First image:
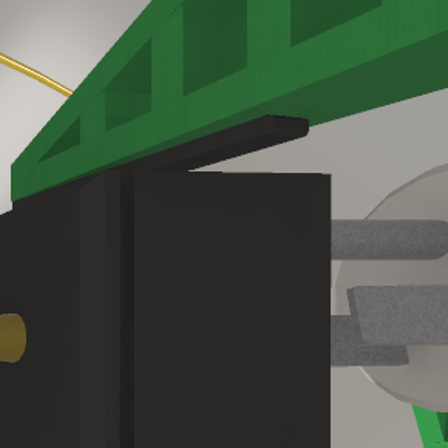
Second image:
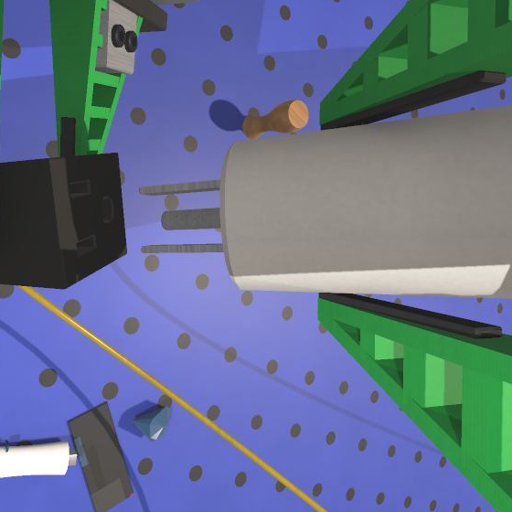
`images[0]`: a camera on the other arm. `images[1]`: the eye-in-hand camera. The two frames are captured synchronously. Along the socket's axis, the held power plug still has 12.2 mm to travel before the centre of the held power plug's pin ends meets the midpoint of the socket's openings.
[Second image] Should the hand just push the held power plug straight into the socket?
Not yet. Tilt the held power plug's rear end 2° down in the image, pivoting on its tip. Twist it 11° counterclockwise, as seen from its rear end. Shift the held power plug 1.8 mm up in the image and 6.3 mm toward the camera. Then slide it straight in.

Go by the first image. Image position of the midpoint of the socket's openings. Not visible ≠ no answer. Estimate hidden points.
(218, 336)

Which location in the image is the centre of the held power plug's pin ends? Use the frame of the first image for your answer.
(295, 287)

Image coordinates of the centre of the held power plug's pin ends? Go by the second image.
(154, 220)

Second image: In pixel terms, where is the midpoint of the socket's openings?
(95, 213)

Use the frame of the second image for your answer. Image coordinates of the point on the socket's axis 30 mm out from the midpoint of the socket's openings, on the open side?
(225, 210)

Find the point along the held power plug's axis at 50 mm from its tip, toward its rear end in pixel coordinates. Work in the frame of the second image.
(416, 207)

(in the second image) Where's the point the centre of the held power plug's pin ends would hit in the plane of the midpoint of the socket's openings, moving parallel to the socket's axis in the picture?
(108, 220)

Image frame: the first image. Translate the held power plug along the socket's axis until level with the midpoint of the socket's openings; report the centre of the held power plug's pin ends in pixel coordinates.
(198, 287)

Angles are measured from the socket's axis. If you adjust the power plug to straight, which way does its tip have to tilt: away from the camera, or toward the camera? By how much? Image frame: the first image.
Toward the camera, 2 degrees

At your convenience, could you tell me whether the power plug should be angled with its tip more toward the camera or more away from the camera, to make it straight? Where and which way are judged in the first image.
Toward
